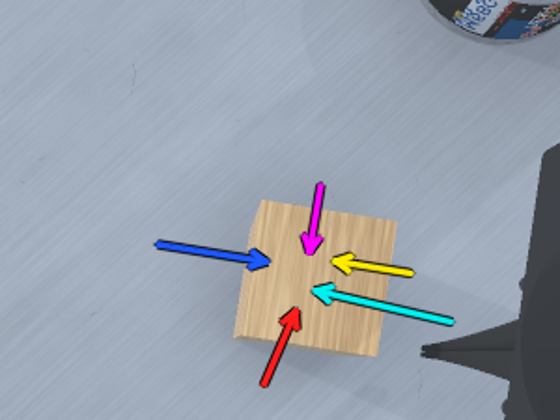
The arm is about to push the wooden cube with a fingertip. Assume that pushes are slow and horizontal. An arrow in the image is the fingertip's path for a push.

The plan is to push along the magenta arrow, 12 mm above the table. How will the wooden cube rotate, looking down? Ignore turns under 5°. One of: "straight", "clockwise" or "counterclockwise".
straight
